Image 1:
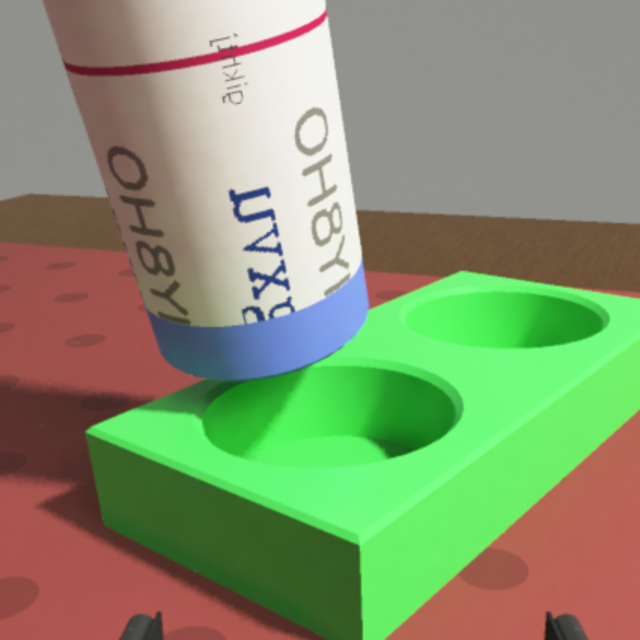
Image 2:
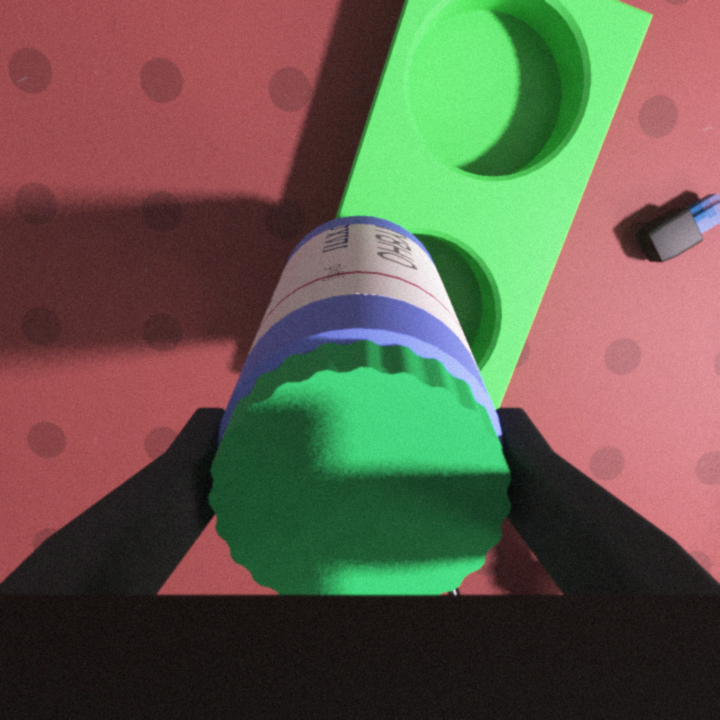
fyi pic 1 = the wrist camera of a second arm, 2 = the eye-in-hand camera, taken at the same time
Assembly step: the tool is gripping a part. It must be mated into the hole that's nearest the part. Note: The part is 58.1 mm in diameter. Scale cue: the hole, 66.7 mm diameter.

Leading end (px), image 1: x=264, y=326
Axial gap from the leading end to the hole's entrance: 16 mm
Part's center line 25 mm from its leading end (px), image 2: x=360, y=316
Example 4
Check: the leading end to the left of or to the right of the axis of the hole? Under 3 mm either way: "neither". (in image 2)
Left
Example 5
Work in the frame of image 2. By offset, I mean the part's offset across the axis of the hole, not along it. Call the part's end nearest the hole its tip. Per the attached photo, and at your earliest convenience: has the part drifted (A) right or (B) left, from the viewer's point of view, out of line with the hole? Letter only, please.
B
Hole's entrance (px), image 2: x=414, y=318
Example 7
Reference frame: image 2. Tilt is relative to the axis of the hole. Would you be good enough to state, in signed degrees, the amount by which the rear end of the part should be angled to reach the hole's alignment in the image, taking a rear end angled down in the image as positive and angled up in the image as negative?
-12°
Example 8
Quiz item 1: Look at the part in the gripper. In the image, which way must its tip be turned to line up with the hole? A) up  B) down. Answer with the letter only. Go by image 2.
B
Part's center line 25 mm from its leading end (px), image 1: x=244, y=241
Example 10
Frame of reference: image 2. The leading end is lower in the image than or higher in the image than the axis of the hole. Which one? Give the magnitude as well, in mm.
11 mm higher
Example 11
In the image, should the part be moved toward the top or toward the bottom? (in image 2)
Bottom
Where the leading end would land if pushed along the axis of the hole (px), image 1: x=269, y=379
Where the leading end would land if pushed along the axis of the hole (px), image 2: x=358, y=289
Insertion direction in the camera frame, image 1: [0.03, 0.89, 0.46]
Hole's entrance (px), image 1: x=328, y=404
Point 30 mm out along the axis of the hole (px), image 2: x=425, y=329
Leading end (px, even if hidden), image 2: x=360, y=293
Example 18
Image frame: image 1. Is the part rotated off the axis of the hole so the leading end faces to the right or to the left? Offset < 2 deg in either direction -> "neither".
Right
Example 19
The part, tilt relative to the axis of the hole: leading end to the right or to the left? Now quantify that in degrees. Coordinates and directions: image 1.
7 deg right
